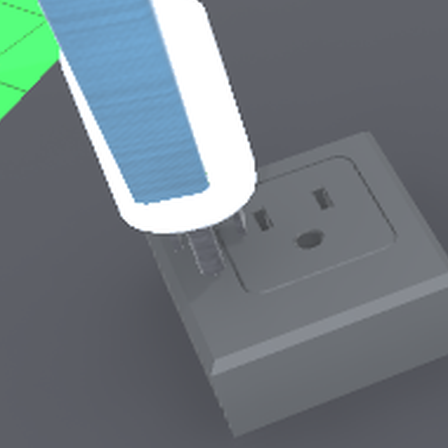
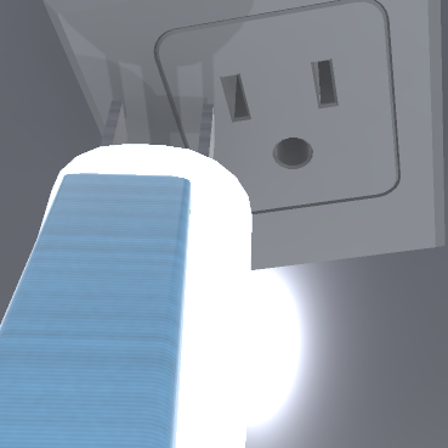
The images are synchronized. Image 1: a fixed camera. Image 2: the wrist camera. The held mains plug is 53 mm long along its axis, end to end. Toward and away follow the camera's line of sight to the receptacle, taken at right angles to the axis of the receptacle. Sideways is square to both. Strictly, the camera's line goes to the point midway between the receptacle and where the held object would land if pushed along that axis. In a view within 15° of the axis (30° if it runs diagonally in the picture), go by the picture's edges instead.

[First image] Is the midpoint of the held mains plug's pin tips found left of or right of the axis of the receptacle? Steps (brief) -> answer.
Tip at [211, 250], receptacle at [299, 222]
Gap along the axis ≈ 1.2 mm
Pushed straight in, it lands at [213, 255]
Its miss has a component of 92.3 px left
Scale that way ≈ 5.15 px/mm
Offset = 92.3 / 5.15 = 17.9 mm
Answer: left
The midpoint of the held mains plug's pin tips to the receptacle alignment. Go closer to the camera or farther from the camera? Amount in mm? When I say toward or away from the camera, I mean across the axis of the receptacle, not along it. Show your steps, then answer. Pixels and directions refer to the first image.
The first image: tip at [211, 250], receptacle at [299, 222]
The second image: tip at [167, 148], receptacle at [286, 121]
Let g be the gap along the axis, d the offset away from the first image's camera, and s the offset to the right in the first image
s ≈ -17.9 mm
In the first image it looks -0.7 mm out along the axis: 0.79 g + 0.62 d + 0.02 s = -0.7
In the second image it looks 3.5 mm out along the axis: 0.58 g - 0.81 d - 0.05 s = 3.5
Solving: g = 1.3 mm, d = -2.3 mm
Answer: farther, 2.3 mm
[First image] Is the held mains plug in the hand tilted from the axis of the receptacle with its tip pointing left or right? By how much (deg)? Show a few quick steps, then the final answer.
Tip at [211, 250]
10 mm back along its center line: [197, 212]
If it were straight, that would be at [197, 212]
The difference has a component of 0.0 px right
At about 5.33 px/mm, that's 0.0 / 5.33 = 0.0 mm
Its tail end leans asin(0.0 / 10) = 0° that way
Answer: 0°
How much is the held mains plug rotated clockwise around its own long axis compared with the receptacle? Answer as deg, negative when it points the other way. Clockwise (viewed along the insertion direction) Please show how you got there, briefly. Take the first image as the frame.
Across its tip, its midline runs from [175, 258] to [247, 243]
Matched to the receptacle, that would run from [176, 263] to [246, 238]
So it's rolled about 13° clockwise
Answer: 13
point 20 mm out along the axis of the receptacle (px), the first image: [275, 143]
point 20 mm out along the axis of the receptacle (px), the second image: [287, 215]
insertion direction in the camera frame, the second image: [0.00, -0.75, 0.66]
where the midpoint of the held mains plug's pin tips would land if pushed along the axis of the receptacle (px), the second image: [167, 143]
